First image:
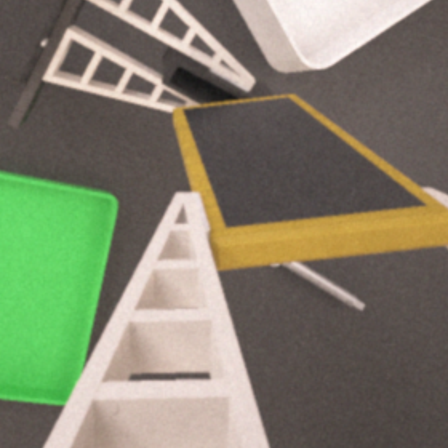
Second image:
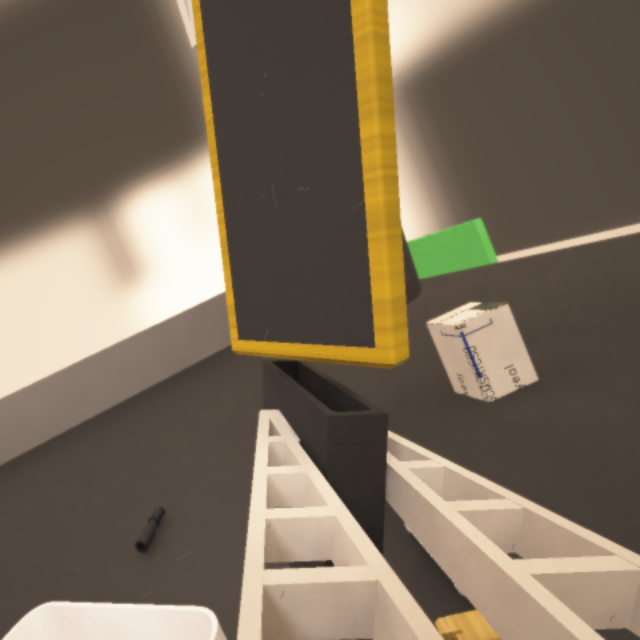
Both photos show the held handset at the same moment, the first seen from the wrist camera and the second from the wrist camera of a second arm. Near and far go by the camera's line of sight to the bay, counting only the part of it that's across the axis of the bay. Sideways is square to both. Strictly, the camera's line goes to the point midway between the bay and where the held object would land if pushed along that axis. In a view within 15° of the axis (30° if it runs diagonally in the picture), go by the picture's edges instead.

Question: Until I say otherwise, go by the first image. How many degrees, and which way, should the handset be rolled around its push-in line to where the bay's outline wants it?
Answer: 35° clockwise.
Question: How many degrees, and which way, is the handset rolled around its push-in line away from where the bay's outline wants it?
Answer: 35° counterclockwise.
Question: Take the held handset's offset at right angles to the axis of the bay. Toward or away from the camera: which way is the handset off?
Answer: Away from the camera
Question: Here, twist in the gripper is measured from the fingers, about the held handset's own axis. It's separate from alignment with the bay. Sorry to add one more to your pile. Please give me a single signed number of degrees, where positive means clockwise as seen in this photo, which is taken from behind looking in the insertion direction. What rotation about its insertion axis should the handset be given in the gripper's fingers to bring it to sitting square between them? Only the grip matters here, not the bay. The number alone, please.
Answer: 6
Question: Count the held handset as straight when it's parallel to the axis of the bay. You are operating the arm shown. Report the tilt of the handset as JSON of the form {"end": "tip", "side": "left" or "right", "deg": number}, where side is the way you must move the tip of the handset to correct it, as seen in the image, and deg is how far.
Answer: {"end": "tip", "side": "right", "deg": 5}
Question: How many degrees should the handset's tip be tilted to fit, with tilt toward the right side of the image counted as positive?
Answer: 5°
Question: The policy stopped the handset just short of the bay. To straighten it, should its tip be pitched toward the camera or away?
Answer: Its tip should be pitched toward the camera.
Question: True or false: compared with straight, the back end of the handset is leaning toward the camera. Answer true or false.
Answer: true
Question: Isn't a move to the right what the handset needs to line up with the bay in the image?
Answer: No
